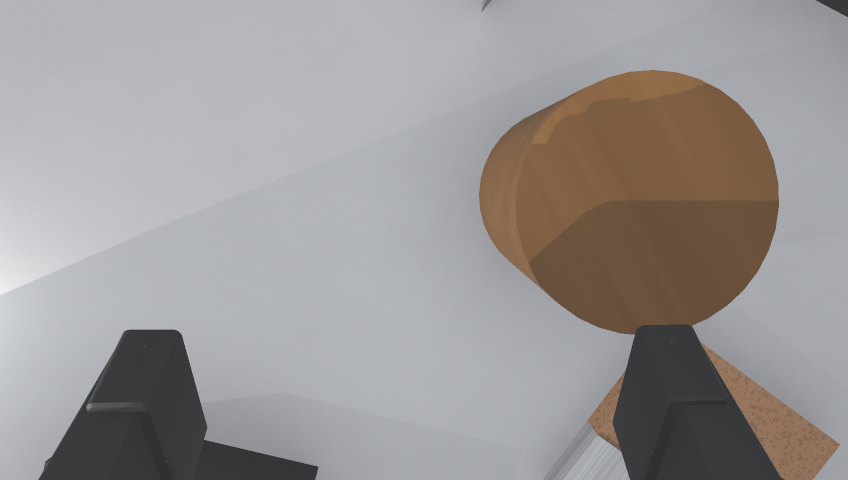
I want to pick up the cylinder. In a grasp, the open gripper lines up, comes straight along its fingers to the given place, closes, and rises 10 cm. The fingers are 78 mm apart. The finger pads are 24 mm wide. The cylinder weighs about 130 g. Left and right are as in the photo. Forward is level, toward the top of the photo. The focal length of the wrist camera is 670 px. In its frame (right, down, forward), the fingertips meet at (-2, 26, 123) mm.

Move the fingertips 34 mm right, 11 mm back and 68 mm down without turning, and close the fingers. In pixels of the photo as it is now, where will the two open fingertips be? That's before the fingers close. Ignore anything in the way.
(391, 346) and (663, 344)

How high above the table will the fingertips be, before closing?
40 mm

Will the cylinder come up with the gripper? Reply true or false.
false

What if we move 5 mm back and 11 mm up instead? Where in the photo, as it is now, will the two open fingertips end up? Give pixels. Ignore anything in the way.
(175, 434) and (643, 428)

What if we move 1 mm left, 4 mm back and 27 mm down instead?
(228, 361) and (579, 357)
